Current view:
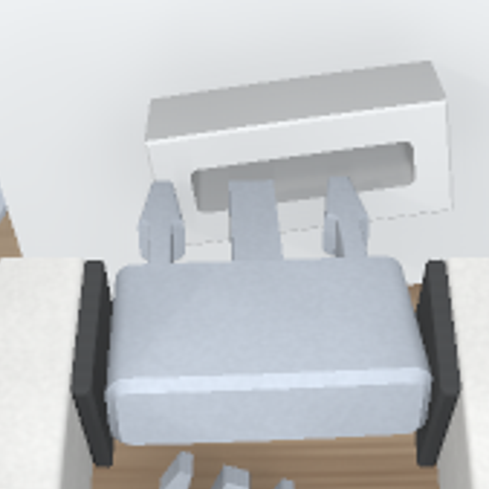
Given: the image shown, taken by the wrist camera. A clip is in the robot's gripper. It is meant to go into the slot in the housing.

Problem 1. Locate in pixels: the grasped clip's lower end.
x=250, y=198
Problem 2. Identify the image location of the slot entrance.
x=303, y=177
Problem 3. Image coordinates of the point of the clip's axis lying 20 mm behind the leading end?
x=260, y=300
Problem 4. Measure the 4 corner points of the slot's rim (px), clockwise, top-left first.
x=189, y=171, x=412, y=140, x=415, y=184, x=198, y=214
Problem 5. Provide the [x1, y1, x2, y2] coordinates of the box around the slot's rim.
[189, 140, 415, 214]
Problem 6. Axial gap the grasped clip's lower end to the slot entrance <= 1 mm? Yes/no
Yes
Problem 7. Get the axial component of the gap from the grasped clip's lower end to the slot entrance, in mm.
0.6 mm
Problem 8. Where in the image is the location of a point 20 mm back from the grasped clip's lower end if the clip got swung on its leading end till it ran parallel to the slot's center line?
x=254, y=295
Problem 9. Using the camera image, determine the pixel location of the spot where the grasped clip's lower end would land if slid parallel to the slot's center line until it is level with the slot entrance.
x=250, y=196
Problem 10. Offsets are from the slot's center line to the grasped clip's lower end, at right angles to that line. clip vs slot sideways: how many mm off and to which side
6.6 mm, left
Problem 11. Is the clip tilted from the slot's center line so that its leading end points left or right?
Left
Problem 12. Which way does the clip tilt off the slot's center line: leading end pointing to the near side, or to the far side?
Near side
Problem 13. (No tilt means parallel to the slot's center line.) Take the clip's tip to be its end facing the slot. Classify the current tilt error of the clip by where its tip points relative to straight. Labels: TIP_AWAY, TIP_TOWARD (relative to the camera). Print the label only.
TIP_TOWARD
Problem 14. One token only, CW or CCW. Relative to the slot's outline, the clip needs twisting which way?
CCW
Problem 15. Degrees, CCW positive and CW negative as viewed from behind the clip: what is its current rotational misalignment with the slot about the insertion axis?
-8°
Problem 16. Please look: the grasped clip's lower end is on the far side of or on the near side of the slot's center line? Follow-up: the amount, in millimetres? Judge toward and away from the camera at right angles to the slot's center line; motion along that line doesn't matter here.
Far side, 2.0 mm
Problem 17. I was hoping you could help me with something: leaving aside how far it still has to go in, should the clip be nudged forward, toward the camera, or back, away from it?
forward
